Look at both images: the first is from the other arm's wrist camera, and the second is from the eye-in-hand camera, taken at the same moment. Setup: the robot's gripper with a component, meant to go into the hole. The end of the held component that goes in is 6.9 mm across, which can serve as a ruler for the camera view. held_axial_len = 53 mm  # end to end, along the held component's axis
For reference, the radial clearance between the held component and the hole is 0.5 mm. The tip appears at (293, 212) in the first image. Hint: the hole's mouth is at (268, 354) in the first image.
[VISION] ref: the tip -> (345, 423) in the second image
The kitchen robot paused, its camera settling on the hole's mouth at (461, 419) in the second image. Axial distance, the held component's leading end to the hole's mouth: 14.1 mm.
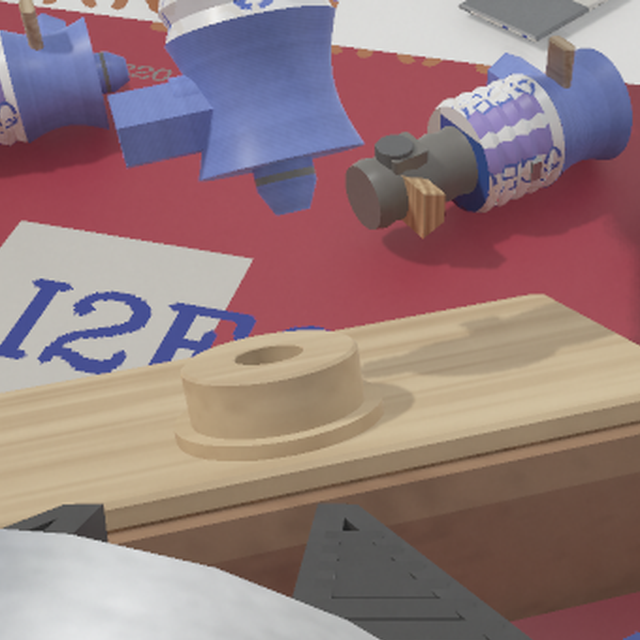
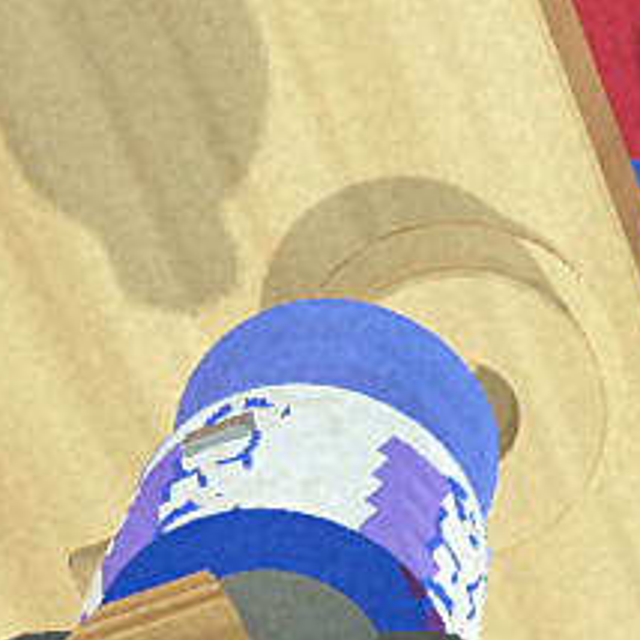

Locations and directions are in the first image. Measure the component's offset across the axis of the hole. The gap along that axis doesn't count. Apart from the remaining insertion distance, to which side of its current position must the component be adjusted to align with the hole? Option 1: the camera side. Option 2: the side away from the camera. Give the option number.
1
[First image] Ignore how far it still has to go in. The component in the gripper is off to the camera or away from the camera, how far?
Away from the camera, 6.8 mm.
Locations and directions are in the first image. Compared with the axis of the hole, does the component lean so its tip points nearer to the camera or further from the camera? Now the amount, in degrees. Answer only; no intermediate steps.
8° nearer
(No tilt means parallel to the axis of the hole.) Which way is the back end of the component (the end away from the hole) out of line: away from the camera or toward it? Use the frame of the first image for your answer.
Away from the camera
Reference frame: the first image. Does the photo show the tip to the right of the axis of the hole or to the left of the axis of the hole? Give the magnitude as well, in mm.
5.4 mm right
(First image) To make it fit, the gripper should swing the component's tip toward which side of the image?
Left
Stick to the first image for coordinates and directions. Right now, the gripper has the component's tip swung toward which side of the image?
Right
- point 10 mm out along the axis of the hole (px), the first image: (253, 266)
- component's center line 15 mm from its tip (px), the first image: (261, 75)
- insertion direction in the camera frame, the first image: [0.13, 0.91, 0.39]
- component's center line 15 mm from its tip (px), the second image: (318, 518)
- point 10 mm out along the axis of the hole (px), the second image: (471, 458)
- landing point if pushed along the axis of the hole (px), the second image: (342, 370)
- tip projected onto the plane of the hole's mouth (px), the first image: (312, 332)
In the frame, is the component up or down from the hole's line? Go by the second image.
It's up from the line in the frame.
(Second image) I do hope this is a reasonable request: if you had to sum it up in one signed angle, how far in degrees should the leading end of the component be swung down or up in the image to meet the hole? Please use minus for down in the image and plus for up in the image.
-6°
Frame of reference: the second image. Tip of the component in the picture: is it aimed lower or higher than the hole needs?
higher
